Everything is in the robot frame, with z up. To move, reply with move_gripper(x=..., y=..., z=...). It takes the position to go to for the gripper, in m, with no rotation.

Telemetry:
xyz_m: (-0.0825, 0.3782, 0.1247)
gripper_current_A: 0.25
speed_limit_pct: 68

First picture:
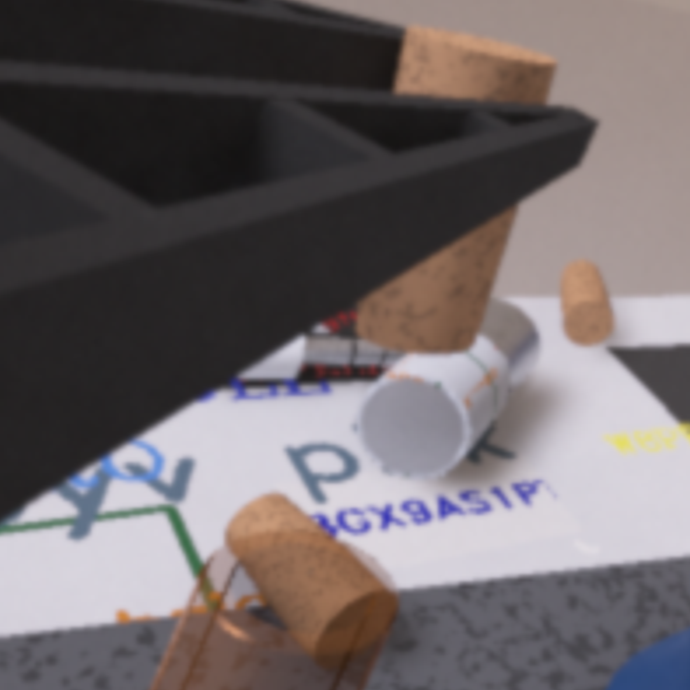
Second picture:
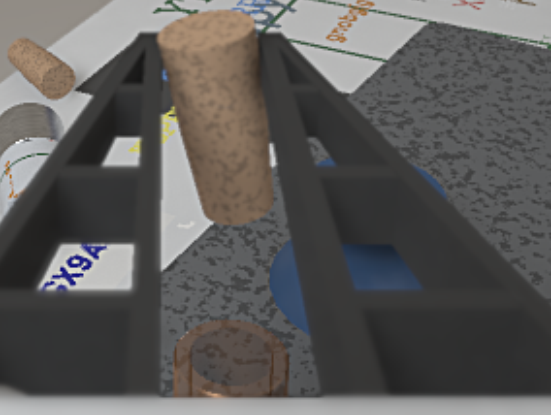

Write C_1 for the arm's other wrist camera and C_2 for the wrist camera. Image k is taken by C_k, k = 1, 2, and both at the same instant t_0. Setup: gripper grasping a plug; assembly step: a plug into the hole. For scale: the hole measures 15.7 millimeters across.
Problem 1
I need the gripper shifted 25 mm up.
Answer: move_gripper(x=-0.0825, y=0.3782, z=0.1497)
